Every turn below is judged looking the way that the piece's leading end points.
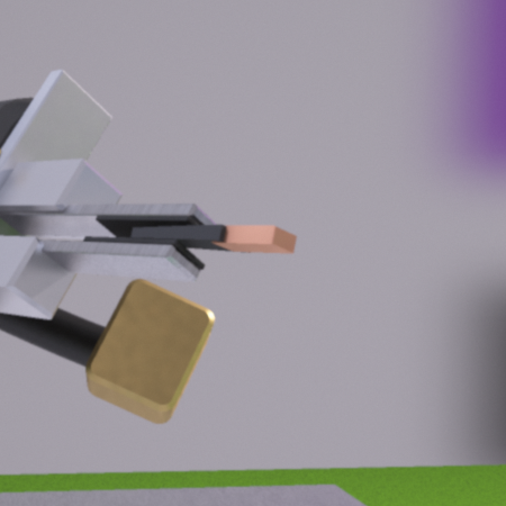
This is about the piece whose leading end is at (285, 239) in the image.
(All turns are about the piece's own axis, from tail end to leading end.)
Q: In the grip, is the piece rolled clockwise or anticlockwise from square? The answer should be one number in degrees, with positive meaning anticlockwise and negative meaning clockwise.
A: -18
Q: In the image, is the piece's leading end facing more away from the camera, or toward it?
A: toward
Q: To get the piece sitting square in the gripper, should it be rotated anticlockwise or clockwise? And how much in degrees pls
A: anticlockwise, 18 deg
